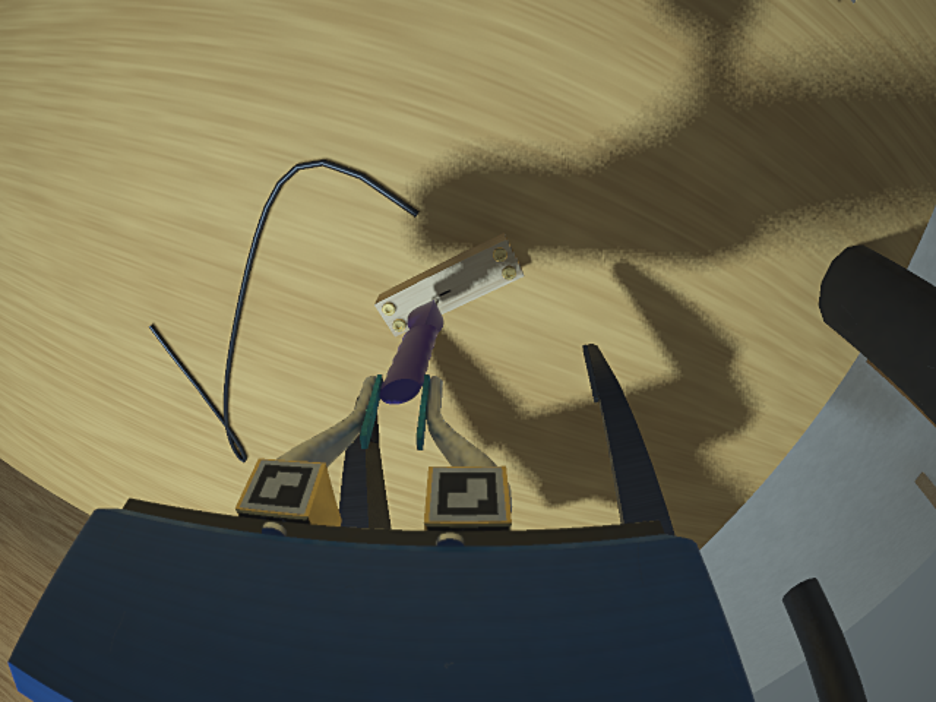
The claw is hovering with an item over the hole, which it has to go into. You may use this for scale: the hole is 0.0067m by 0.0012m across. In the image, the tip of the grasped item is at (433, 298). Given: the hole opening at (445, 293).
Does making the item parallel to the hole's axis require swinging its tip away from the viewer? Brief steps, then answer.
If it were straight, the item would be seen about 23° from end-on
It's seen about 21° from end-on
Its rear end leans 23 - 21 = 2° toward the viewer, so its tip points away from the viewer
Answer: no

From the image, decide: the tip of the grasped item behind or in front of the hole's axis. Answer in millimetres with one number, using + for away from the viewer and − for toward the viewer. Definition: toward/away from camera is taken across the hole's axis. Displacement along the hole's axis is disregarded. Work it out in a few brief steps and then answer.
Tip at (433, 298), hole at (445, 293)
Gap along the axis ≈ 1.1 mm
Pushed straight in, it lands at (434, 297)
Its miss has a component of 6.6 px away from the viewer
Scale that way ≈ 1.97 px/mm
Offset = 6.6 / 1.97 = 3.4 mm
Answer: 3.4

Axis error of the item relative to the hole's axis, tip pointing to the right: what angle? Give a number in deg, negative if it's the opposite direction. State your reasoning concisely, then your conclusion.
Tip at (433, 298)
50 mm back along its center line: (416, 345)
If it were straight, that would be at (423, 351)
The difference has a component of 8.1 px to the left
At about 2.72 px/mm, that's 8.1 / 2.72 = 3.0 mm
Its rear end leans asin(3.0 / 50) = 3° that way, so its tip points to the right
Answer: 3

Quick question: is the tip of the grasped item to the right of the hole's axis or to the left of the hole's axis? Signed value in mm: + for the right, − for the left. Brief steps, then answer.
Tip at (433, 298), hole at (445, 293)
Gap along the axis ≈ 1.1 mm
Pushed straight in, it lands at (434, 297)
Its miss has a component of 9.9 px to the left
Scale that way ≈ 2.14 px/mm
Offset = 9.9 / 2.14 = 4.6 mm
Answer: -4.6

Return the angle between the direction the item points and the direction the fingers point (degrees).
5 deg

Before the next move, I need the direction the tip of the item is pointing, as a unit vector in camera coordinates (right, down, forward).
[0.07, -0.44, 0.89]
